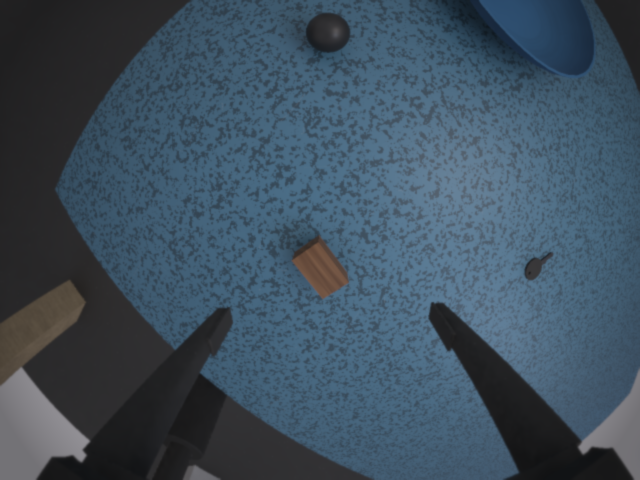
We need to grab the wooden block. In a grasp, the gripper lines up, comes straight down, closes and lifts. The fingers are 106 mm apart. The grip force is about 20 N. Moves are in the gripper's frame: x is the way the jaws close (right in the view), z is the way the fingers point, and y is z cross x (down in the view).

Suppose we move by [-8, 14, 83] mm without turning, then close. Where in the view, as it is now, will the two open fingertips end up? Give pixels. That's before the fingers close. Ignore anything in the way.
[257, 276] and [384, 273]

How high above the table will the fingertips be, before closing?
26 mm

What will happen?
The fingers miss it, and close on air.

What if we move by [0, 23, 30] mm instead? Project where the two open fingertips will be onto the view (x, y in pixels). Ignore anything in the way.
[251, 320] and [409, 316]

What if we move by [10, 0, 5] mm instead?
[251, 311] and [442, 304]
